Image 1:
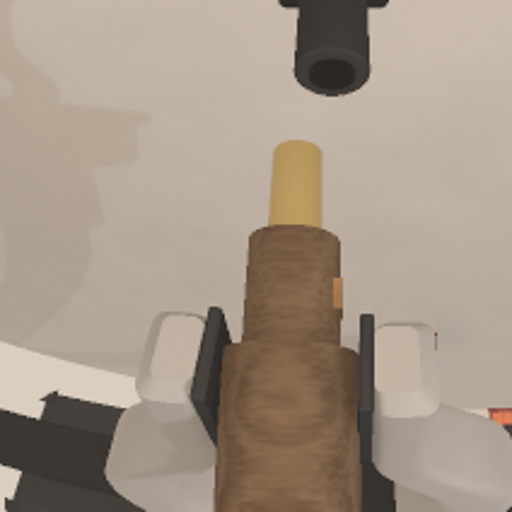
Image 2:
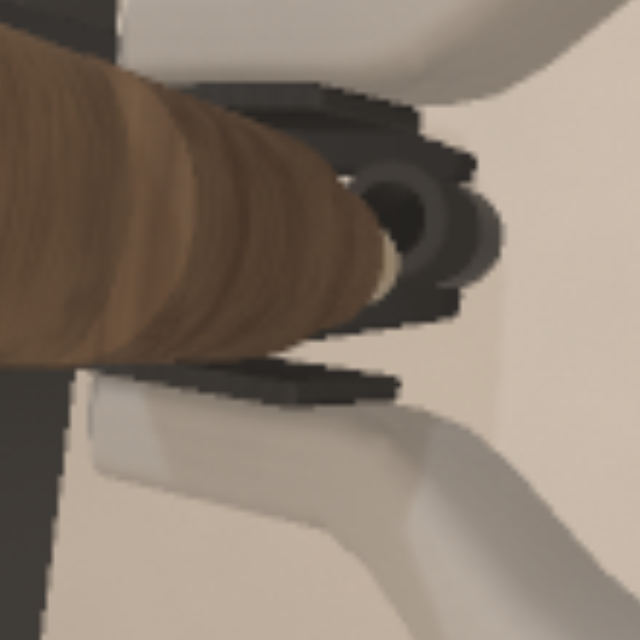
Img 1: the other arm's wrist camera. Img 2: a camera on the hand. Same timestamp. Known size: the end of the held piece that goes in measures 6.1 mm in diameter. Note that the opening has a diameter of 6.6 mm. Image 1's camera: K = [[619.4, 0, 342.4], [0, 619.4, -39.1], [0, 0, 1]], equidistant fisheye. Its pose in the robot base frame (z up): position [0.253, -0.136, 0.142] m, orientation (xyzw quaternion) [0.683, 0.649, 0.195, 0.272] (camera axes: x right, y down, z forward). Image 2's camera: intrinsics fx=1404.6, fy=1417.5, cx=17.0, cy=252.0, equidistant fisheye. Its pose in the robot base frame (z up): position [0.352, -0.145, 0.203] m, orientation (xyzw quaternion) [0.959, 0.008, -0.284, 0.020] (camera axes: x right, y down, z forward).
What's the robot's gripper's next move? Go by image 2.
Shift the held piece 4 mm toward the top of the picture and 2 mm to the far side. Then push it straight in.
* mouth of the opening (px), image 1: [332, 74]
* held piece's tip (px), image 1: [298, 152]
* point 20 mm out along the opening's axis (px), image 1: [330, 209]
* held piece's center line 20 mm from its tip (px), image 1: [292, 308]
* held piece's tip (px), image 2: [361, 263]
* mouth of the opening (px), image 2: [388, 219]
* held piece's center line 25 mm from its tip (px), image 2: [248, 243]
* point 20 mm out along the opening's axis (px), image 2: [310, 198]
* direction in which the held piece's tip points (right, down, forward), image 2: [0.50, 0.06, 0.87]
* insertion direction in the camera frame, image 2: [0.52, 0.05, 0.85]
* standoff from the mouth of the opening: 11 mm
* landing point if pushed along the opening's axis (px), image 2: [400, 269]
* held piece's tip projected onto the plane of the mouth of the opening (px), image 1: [301, 82]
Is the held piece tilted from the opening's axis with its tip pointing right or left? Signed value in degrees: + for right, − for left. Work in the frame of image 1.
0
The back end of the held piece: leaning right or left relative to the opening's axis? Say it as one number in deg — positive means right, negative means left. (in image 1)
0
